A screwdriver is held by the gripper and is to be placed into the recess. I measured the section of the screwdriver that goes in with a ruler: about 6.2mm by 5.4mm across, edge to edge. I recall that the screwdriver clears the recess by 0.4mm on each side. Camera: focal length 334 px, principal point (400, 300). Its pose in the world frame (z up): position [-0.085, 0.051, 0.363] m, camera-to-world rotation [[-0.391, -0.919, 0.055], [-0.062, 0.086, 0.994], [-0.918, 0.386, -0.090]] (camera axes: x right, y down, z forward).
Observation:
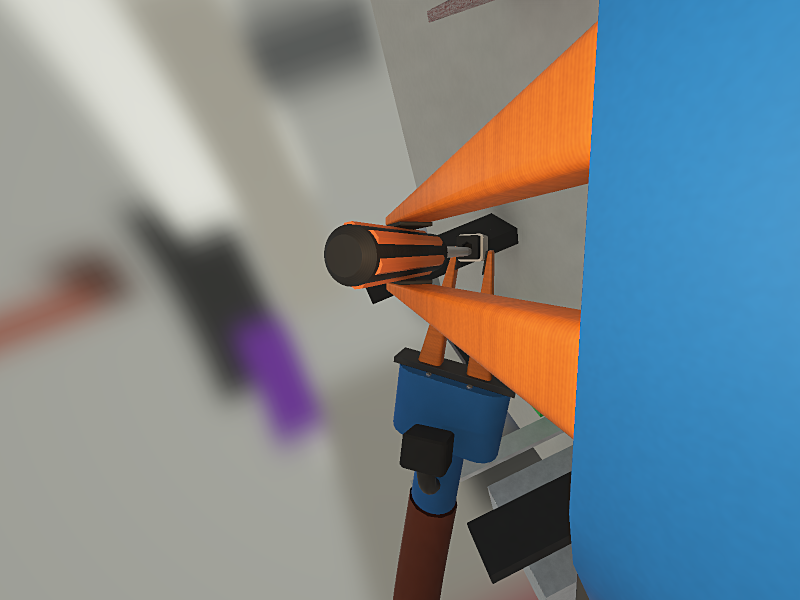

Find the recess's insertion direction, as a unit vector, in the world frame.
[0.00, 0.86, -0.50]
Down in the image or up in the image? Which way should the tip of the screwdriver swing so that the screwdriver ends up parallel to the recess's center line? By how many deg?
down, 1°
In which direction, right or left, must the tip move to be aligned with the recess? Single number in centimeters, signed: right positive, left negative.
-0.1
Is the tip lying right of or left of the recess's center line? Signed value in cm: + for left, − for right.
-0.1
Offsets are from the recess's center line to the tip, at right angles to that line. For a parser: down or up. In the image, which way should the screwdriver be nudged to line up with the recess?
up
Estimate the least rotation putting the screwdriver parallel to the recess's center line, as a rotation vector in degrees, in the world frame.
[0, 1, 1]
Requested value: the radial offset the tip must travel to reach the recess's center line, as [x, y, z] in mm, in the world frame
[2.7, -0.3, -0.5]
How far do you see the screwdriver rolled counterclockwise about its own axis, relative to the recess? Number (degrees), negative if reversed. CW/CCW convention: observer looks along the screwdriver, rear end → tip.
0
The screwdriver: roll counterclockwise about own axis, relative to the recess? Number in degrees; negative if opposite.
0
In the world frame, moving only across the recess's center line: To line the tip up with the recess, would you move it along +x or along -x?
+x
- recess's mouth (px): (466, 247)
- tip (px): (467, 251)
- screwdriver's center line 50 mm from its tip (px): (447, 252)
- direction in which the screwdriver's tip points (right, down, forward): [0.41, -0.14, 0.90]
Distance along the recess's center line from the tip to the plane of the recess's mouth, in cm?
Can't tell exactly when looking along the axis: roughly 0 to 2.2 cm. A side view would help.
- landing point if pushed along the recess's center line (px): (467, 251)
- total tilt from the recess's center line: 1°
